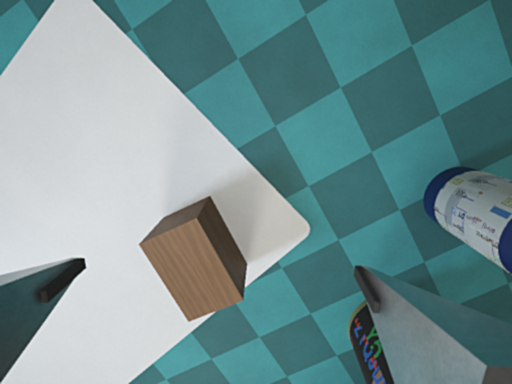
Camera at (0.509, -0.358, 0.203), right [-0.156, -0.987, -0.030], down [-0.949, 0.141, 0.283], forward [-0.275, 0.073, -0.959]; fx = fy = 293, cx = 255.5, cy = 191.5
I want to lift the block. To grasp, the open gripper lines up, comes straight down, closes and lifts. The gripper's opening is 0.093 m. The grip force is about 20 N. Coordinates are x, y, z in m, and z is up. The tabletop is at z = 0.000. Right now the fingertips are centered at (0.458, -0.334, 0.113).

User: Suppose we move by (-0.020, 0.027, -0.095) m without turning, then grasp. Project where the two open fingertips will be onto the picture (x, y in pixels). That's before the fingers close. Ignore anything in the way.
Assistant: (138, 222) and (274, 225)

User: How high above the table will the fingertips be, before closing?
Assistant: 0.018 m

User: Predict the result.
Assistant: It's held firmly, and lifts cleanly.
